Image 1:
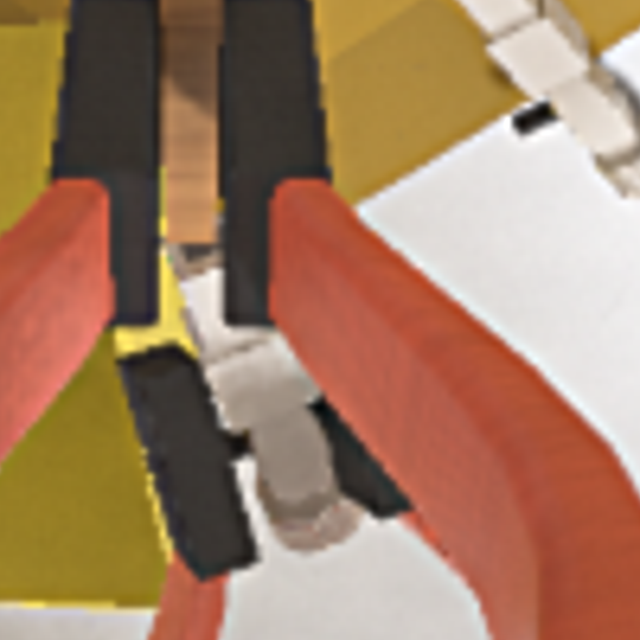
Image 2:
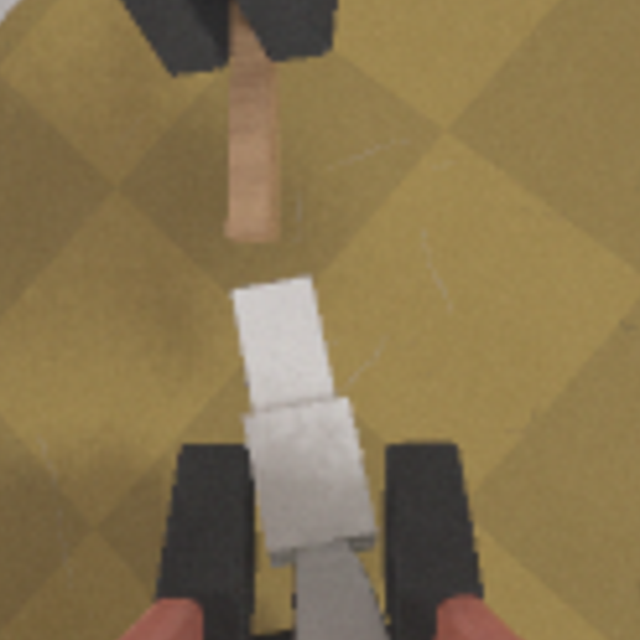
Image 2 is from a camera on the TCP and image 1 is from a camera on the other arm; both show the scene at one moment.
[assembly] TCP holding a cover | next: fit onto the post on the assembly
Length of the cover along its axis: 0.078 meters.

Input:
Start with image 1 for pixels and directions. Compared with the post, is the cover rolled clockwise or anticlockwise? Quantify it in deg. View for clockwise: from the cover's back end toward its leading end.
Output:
19° clockwise
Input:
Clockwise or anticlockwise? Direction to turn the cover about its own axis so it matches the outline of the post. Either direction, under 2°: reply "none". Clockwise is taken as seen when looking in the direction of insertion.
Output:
anticlockwise
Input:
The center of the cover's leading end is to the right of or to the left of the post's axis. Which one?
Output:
right
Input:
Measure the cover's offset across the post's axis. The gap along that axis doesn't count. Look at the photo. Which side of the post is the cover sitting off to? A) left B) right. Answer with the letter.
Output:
B
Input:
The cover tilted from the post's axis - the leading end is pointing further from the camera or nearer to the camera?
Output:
further
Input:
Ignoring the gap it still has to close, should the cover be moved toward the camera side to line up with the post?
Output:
Yes
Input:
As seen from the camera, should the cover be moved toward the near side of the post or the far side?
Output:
near
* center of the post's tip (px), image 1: (190, 231)
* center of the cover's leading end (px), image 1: (206, 243)
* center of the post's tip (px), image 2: (252, 238)
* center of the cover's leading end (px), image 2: (272, 293)
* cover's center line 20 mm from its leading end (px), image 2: (300, 435)
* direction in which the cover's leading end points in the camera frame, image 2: [-0.19, -0.84, 0.51]
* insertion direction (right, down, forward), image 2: [0.00, -0.93, 0.36]
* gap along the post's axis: 7.1 mm
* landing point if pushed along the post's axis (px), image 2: (272, 242)
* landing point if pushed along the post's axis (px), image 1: (206, 213)
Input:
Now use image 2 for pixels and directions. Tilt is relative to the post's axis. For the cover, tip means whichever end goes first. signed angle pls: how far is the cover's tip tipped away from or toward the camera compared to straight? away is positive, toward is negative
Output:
+11°
